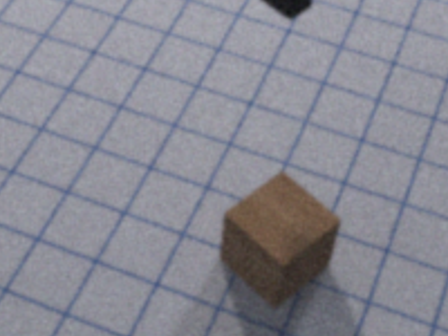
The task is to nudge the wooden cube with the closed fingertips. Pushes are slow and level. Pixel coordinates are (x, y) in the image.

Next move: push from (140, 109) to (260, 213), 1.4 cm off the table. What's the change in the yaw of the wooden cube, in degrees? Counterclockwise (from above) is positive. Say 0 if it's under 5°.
0
